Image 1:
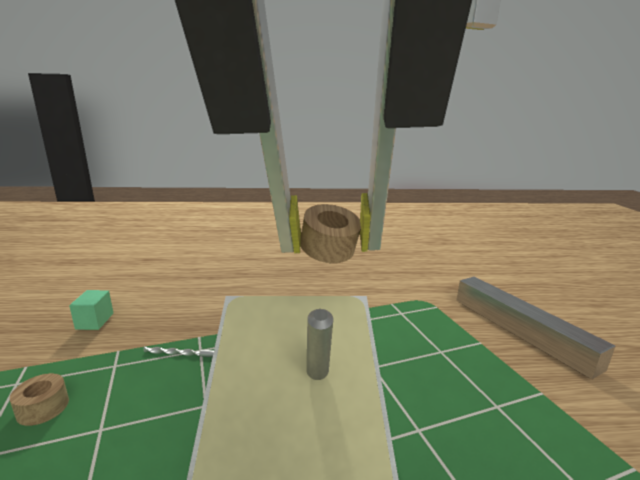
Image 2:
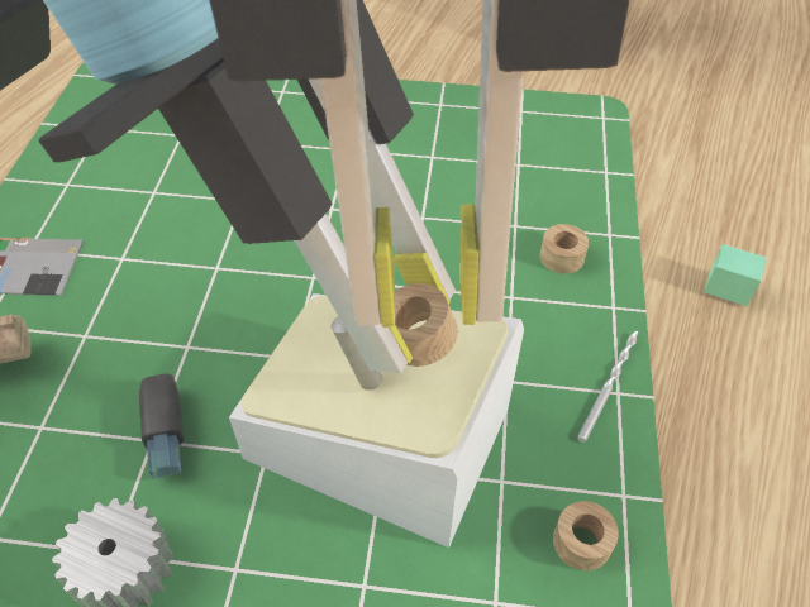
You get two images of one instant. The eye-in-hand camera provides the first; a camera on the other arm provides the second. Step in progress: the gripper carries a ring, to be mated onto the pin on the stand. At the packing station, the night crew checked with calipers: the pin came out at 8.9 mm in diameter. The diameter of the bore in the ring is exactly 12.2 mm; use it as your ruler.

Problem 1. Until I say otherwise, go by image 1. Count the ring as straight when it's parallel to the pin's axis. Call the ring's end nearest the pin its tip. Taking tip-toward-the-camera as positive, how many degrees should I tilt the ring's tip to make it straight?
-4 degrees
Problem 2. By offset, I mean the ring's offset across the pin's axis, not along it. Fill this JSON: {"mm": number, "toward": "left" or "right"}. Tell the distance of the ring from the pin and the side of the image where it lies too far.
{"mm": 1, "toward": "right"}
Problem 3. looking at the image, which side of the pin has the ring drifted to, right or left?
right
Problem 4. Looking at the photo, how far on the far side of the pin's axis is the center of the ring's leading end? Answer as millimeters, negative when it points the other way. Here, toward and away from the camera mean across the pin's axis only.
34
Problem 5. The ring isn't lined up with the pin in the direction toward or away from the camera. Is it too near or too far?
Too far
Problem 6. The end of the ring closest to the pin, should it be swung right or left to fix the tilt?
It should be swung right.
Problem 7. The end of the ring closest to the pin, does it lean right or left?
It leans left.
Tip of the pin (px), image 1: (320, 314)
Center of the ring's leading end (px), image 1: (327, 245)
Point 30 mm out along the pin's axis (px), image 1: (324, 246)
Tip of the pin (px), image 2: (341, 319)
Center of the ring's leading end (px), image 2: (423, 336)
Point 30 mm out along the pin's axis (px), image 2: (309, 254)
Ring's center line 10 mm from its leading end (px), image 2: (414, 318)
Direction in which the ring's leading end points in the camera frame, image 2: [0.28, 0.59, 0.75]
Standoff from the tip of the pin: 2 mm
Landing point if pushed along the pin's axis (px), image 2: (424, 340)
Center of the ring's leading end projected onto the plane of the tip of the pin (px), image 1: (326, 249)
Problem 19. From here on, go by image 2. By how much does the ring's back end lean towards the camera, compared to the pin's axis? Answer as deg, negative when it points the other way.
8
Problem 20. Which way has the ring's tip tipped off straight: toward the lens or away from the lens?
Away from the lens, by 8°.
